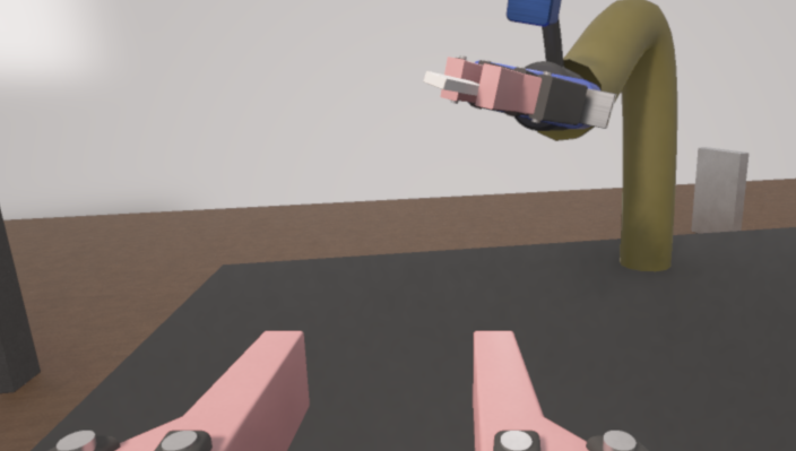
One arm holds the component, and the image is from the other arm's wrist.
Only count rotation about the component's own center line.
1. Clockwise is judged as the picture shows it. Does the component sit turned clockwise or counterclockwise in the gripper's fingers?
Clockwise
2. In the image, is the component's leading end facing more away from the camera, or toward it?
Toward
